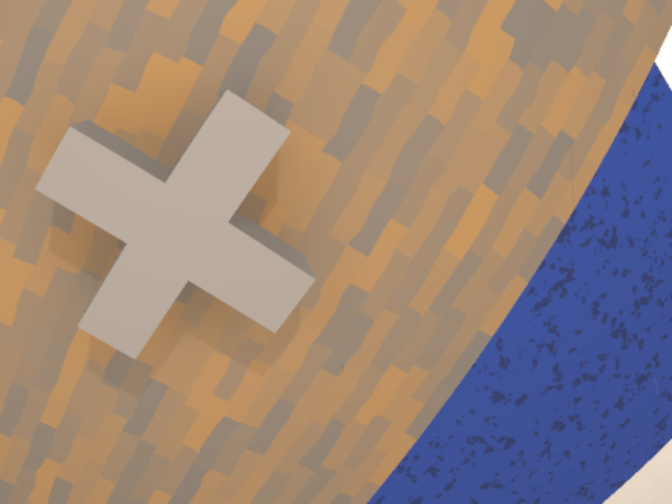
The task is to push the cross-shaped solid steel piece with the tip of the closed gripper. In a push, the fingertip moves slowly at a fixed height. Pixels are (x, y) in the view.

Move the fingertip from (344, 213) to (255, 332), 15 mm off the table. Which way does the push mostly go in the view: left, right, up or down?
down

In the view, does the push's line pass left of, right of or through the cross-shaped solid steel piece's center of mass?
Right of it

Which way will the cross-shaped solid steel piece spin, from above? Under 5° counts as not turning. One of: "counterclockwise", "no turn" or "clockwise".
clockwise
